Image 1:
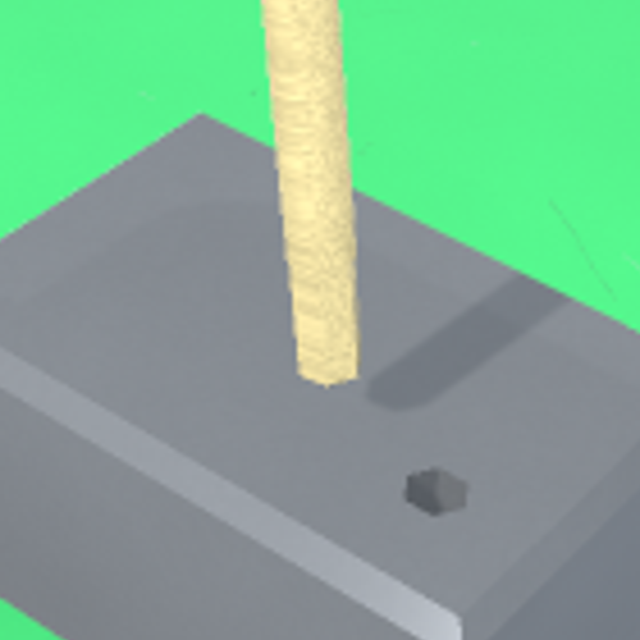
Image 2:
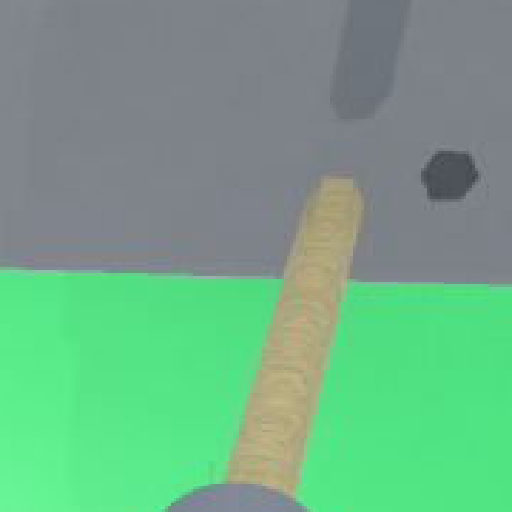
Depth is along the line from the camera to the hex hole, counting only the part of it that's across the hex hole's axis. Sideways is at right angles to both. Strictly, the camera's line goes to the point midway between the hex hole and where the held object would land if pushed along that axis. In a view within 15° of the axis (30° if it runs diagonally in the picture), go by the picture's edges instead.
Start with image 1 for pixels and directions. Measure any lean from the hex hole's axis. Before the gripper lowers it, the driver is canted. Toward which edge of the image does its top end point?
Left
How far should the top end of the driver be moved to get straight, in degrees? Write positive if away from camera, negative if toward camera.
-5°
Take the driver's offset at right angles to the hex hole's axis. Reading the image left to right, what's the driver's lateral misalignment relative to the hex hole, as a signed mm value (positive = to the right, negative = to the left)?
-8.9 mm
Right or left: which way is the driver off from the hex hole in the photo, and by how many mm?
Left, 8.9 mm
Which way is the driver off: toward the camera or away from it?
Away from the camera, 5.5 mm.
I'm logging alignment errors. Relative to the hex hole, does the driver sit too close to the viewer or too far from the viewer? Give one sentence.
It sits too far from the viewer.
